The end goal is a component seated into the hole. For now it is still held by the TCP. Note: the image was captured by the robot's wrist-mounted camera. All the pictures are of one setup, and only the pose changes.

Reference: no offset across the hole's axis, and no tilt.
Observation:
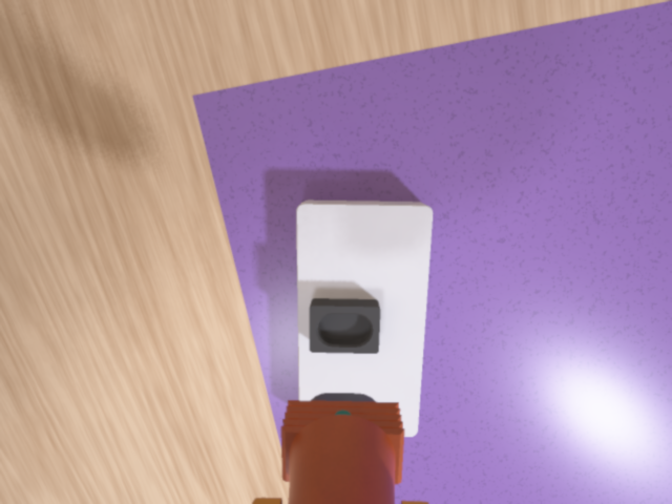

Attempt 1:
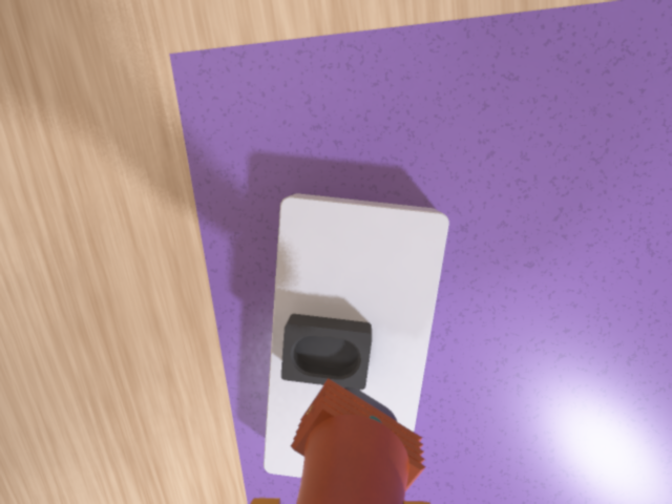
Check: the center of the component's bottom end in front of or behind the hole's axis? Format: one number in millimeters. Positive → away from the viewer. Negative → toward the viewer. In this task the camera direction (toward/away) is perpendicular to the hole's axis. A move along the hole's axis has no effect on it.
4

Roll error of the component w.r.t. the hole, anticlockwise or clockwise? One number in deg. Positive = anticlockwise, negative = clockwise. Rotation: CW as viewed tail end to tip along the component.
-25

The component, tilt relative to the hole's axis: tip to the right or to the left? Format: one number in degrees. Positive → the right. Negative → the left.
4

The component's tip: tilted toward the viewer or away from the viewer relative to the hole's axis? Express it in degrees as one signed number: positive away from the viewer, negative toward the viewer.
0

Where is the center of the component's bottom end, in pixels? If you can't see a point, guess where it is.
x=362, y=414

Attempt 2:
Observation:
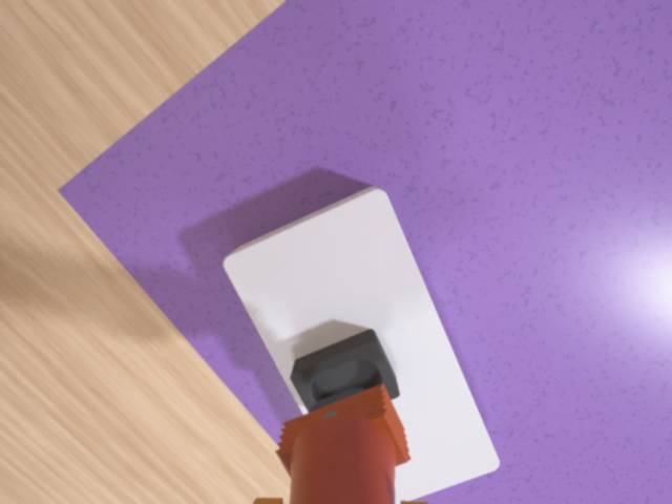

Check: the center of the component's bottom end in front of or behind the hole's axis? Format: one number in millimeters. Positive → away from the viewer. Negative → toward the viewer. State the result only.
0

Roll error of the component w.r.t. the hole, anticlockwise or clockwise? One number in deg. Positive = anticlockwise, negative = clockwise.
0

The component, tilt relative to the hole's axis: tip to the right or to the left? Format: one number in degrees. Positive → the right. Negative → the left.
0

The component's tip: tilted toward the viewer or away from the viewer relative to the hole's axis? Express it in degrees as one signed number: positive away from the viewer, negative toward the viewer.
0

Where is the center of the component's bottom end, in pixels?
x=343, y=412

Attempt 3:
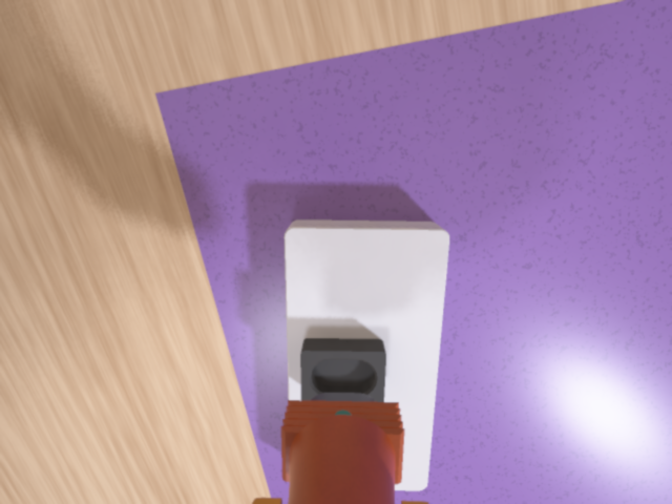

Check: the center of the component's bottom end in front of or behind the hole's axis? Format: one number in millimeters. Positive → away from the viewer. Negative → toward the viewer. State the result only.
-8

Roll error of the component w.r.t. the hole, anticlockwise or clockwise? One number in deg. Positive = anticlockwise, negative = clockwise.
0

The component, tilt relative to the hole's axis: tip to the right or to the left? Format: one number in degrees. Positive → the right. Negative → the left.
1

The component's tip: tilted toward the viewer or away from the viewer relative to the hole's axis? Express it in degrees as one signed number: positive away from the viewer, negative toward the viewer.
2

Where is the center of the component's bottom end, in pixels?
x=343, y=412

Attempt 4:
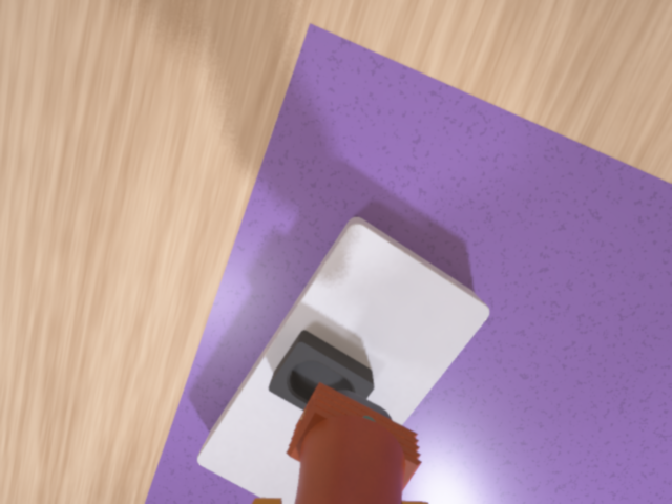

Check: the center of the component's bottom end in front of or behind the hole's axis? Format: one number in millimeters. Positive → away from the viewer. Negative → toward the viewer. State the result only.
-4

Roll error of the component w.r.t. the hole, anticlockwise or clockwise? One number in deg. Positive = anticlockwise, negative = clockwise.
6

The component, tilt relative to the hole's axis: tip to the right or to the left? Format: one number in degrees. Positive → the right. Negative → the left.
5

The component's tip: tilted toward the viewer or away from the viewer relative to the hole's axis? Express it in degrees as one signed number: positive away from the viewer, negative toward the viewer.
2

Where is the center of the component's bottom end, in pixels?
x=357, y=416

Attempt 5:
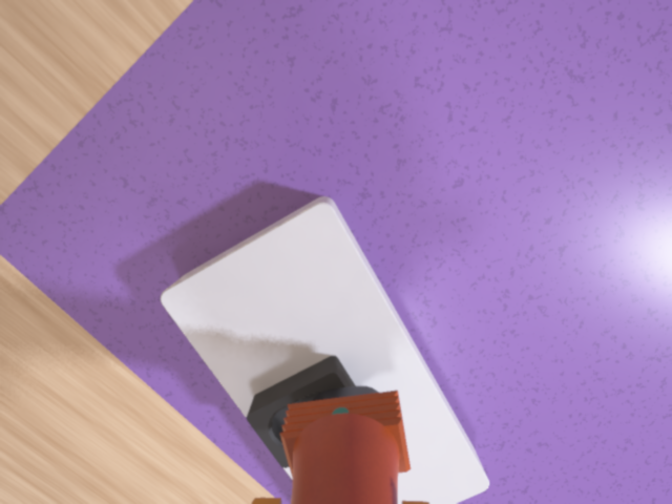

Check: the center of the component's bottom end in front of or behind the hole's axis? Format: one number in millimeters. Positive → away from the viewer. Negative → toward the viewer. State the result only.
-8

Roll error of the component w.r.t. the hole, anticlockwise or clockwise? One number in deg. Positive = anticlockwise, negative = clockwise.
-19

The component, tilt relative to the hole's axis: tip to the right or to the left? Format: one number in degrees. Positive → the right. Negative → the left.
2

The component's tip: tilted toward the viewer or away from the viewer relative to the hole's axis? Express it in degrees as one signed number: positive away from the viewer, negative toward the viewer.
-2

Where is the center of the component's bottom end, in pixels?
x=347, y=406
